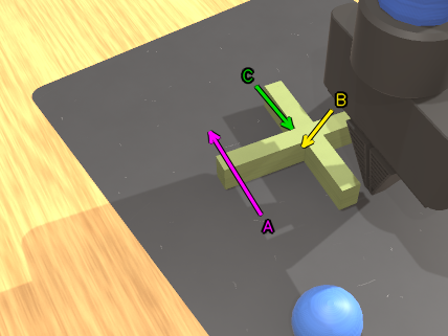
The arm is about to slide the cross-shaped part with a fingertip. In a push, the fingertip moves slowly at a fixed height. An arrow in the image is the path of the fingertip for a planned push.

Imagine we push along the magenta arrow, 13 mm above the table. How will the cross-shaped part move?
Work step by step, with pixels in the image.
The push goes from [260, 214] to [210, 132].
In the image, it goes mostly up.
The center of mass is at [308, 141].
The push's line passes left of the center of mass.
Pushing up, left of the center of mass, turns it clockwise.
Answer: It slides, and turns clockwise by about 35° (seen from above).
